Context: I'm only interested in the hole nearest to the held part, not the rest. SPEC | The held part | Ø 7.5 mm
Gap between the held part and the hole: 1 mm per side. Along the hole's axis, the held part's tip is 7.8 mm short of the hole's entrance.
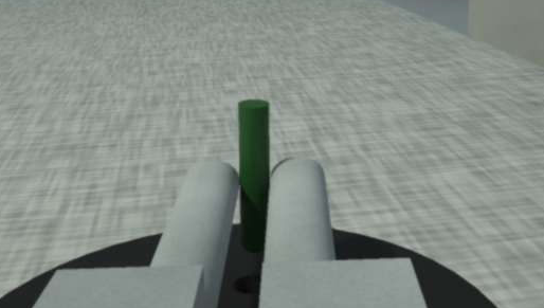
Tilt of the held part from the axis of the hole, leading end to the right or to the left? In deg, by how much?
2° left
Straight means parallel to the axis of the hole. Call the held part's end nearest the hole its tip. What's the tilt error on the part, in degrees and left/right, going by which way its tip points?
2° left
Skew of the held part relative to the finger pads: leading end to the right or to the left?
Left
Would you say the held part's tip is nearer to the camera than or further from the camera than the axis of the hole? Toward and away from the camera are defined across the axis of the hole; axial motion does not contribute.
Further
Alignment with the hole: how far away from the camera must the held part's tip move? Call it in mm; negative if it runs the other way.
-2.5
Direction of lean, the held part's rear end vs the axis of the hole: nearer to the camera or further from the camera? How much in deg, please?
1° nearer
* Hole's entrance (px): (251, 284)
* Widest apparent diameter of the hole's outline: 38 px
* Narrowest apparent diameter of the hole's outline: 19 px
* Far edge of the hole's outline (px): (251, 274)
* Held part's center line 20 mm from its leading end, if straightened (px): (251, 178)
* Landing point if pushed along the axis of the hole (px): (256, 278)
